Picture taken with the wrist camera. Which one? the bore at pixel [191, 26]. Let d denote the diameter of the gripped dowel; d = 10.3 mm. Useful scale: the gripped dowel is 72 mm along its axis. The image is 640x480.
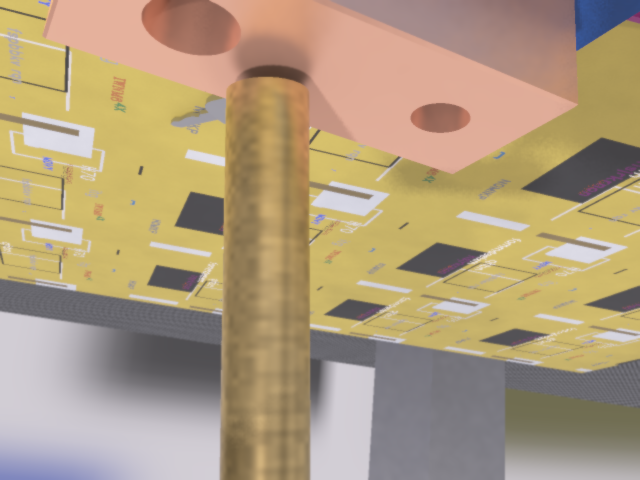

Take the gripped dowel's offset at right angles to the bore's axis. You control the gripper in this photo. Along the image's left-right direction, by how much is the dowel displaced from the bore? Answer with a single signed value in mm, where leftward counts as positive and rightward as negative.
-9.9 mm

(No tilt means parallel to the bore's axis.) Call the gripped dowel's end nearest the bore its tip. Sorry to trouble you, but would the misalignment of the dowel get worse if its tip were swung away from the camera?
No

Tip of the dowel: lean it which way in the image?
Right

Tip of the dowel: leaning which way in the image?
Left

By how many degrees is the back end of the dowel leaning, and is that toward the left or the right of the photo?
7°, toward the right.

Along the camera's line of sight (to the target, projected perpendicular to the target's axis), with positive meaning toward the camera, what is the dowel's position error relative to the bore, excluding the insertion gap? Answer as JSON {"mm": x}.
{"mm": -7.7}

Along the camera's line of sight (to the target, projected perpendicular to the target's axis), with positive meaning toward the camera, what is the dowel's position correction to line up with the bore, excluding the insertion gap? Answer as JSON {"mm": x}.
{"mm": 7.7}
